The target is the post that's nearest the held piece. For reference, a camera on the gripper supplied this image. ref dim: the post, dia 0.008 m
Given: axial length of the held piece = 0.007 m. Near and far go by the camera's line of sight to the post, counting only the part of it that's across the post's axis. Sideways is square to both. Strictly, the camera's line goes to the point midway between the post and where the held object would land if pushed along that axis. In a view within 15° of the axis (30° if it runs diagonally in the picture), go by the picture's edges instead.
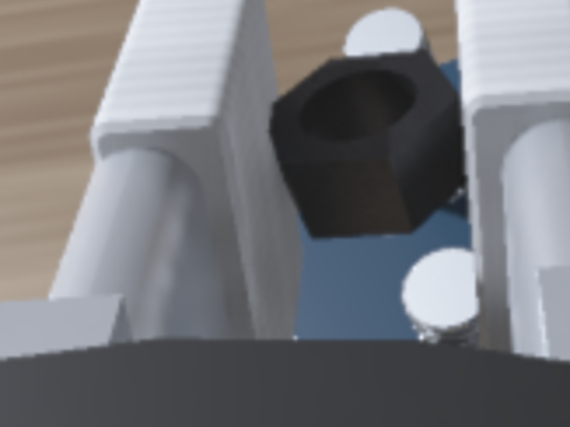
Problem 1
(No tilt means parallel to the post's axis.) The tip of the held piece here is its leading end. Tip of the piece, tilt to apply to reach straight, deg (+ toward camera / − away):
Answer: -18°
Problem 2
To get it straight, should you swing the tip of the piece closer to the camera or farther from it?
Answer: farther
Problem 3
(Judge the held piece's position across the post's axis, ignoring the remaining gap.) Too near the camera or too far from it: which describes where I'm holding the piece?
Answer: Too near the camera.
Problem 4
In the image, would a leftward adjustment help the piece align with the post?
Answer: No
